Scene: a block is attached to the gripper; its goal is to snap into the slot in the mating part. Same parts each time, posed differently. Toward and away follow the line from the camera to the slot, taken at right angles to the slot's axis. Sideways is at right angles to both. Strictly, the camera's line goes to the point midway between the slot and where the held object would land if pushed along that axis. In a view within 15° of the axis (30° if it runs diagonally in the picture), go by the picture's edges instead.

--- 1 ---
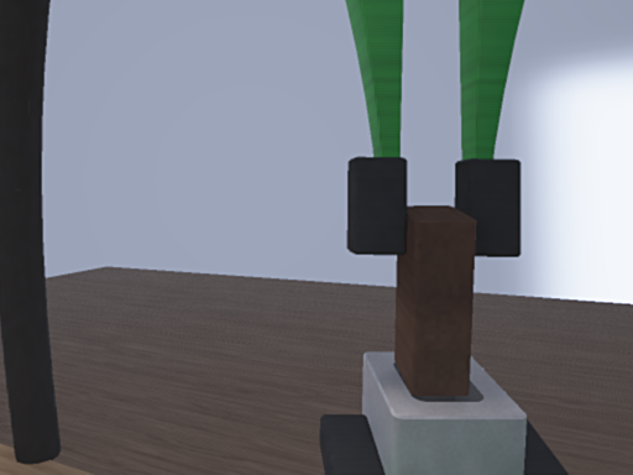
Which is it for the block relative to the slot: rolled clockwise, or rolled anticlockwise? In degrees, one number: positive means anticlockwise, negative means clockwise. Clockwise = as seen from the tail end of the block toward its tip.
-2.3
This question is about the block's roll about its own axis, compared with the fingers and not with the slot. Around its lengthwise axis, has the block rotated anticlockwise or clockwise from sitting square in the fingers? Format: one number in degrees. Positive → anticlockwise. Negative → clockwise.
-2.2
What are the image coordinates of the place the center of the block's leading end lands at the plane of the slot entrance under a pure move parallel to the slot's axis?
[429, 383]
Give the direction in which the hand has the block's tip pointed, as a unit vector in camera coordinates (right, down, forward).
[0.02, 0.99, 0.14]

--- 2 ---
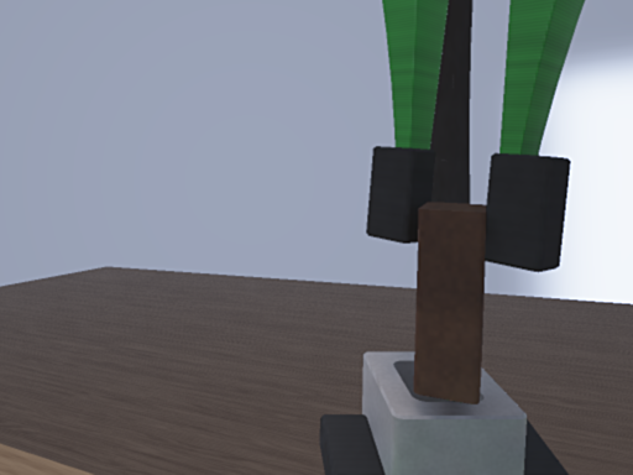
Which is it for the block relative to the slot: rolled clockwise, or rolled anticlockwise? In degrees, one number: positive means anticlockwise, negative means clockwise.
-23.9
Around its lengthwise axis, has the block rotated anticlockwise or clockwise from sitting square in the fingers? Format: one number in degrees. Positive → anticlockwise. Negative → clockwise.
27.1
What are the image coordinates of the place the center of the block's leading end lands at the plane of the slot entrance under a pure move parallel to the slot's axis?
[447, 400]
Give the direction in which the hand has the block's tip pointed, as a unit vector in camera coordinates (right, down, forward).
[-0.01, 1.00, 0.05]

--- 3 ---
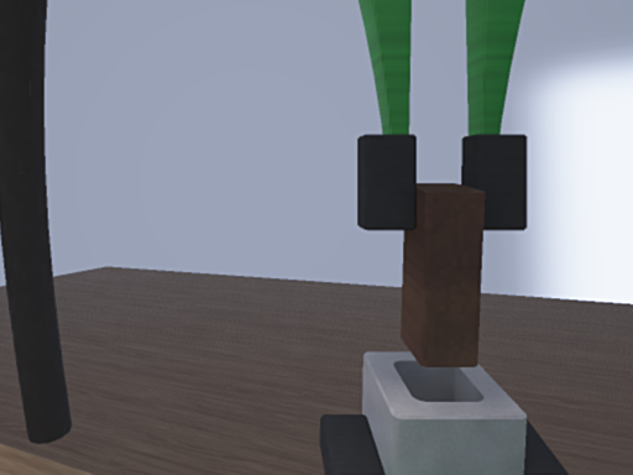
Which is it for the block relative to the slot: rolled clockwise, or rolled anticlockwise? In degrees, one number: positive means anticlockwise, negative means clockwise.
0.0
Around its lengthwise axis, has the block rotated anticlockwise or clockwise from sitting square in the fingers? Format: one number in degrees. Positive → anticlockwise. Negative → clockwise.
0.0
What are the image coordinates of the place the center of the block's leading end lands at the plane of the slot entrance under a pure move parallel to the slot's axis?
[435, 379]
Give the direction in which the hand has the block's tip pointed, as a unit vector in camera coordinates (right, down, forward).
[0.00, 0.99, 0.10]

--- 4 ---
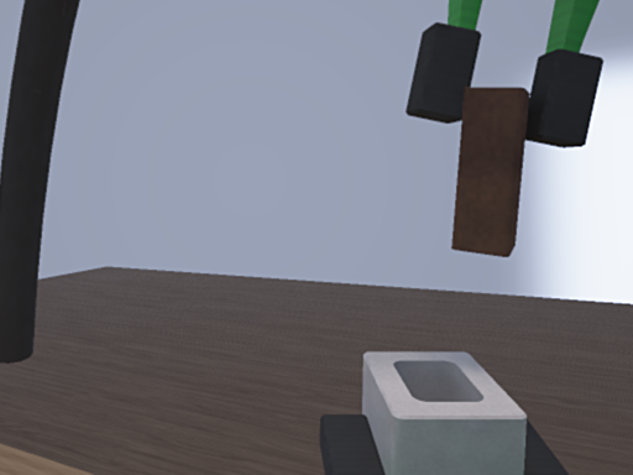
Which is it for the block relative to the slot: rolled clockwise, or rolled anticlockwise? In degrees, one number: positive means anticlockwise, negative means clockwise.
-30.2
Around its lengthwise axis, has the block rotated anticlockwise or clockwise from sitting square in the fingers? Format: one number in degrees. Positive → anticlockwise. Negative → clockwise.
-30.3
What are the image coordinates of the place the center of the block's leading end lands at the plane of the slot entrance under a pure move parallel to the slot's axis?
[479, 361]
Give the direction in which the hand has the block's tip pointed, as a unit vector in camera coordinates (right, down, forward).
[-0.04, 0.99, 0.10]

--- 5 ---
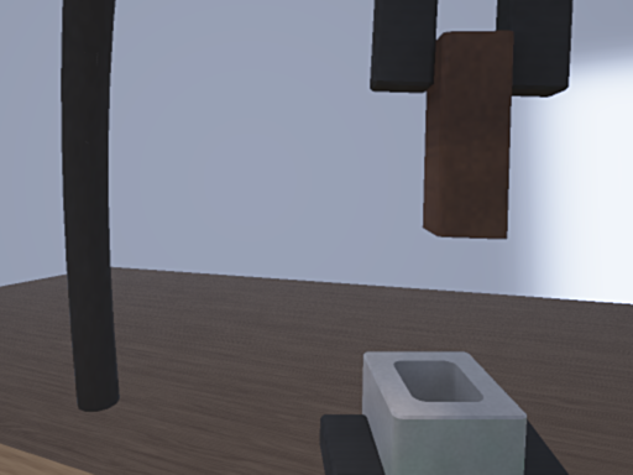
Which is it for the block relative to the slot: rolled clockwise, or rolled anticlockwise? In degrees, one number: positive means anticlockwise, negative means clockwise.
-7.7
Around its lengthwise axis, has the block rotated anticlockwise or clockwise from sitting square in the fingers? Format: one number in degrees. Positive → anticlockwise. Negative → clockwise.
-0.1
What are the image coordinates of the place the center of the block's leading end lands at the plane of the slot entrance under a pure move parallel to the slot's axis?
[454, 412]
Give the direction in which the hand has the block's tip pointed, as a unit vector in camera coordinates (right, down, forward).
[-0.02, 1.00, 0.02]

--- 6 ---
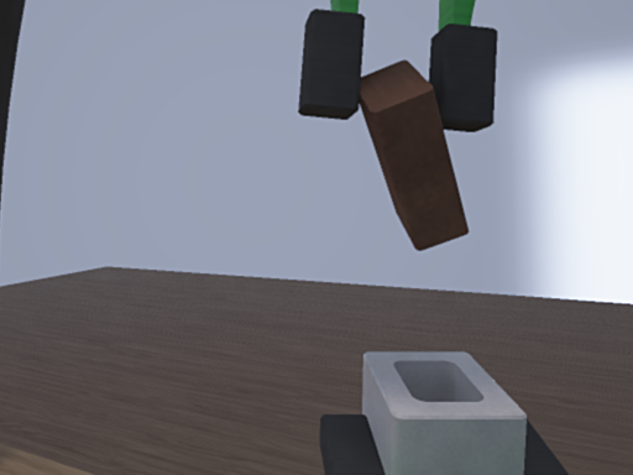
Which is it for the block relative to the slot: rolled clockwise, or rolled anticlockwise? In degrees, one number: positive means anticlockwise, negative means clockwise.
-0.9
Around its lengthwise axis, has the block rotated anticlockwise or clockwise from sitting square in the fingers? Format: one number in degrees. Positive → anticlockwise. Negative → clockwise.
5.1
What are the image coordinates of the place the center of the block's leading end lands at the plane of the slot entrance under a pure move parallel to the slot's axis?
[425, 364]
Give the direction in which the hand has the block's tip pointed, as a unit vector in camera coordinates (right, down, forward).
[0.38, 0.78, 0.50]
